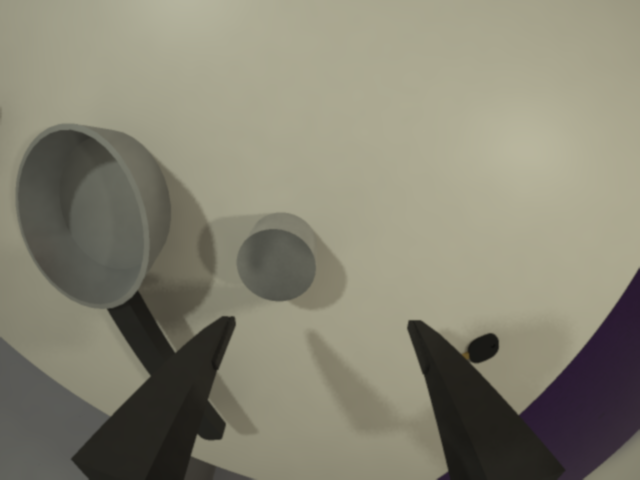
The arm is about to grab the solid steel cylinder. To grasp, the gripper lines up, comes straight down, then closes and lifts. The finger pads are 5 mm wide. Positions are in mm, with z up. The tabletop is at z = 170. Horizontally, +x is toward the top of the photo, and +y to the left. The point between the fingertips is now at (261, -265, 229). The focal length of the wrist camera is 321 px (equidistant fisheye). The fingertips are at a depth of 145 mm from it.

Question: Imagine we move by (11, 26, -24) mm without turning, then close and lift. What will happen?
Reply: The fingers miss it, and close on air.
